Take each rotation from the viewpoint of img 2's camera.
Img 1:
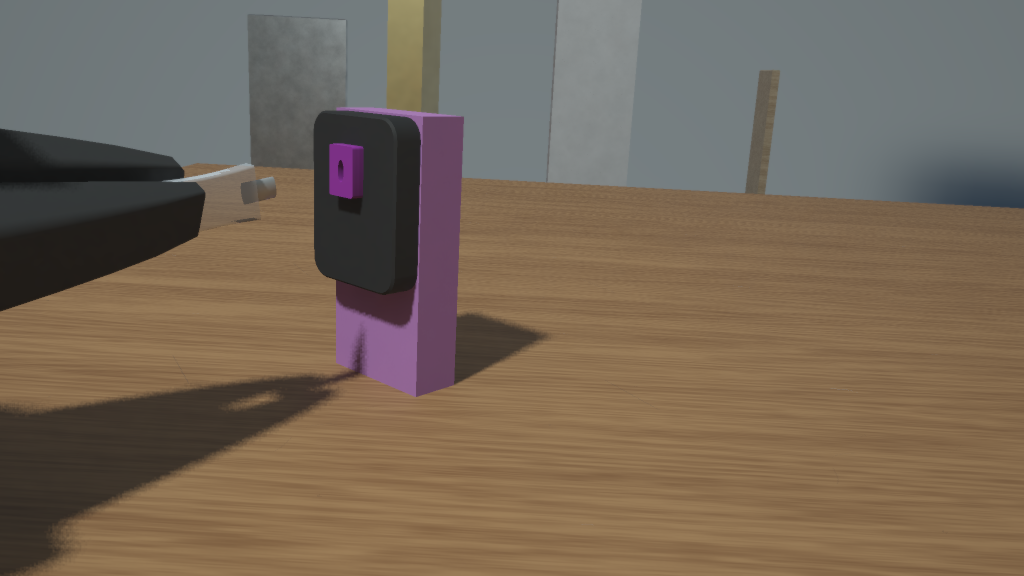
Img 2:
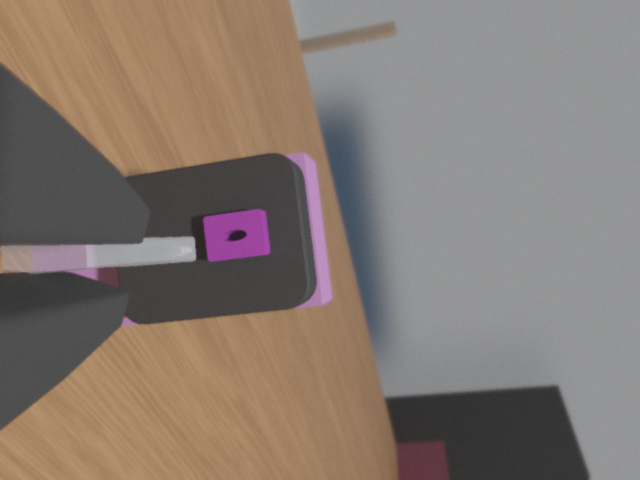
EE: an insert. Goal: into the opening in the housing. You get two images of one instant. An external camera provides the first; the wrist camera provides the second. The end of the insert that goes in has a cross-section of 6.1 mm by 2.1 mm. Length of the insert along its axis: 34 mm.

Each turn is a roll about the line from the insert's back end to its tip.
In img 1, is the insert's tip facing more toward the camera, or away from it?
Away
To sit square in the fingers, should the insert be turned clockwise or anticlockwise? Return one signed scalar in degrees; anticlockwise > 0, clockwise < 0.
-19.6
